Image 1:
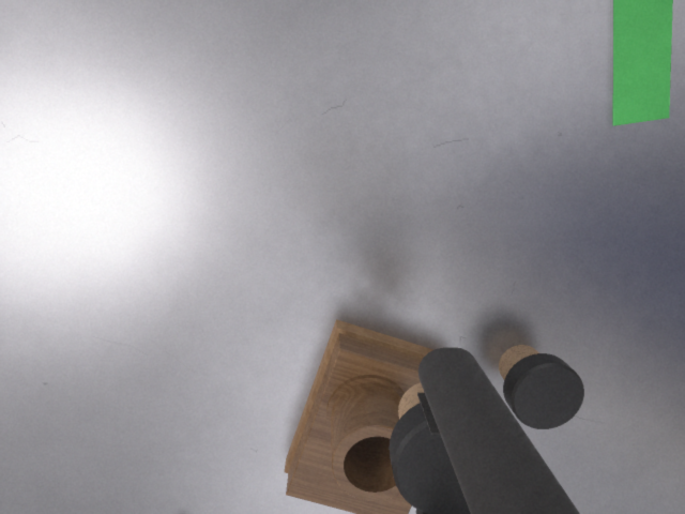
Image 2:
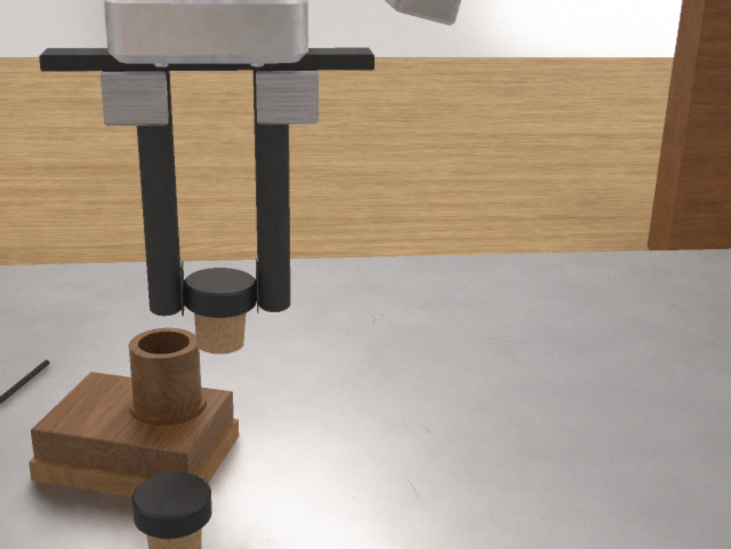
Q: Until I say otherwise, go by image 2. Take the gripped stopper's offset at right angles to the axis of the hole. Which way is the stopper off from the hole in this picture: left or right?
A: right

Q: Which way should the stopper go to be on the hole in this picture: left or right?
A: left

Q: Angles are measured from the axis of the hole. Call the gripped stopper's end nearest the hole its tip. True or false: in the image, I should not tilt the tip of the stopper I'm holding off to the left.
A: True

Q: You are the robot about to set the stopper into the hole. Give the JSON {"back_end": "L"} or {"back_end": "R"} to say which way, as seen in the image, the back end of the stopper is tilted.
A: {"back_end": "R"}

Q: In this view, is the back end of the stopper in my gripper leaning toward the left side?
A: No

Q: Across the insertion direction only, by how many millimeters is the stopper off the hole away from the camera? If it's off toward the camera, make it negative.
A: -18 mm

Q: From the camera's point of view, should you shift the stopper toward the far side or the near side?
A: The far side

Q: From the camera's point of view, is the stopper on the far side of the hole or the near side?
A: The near side
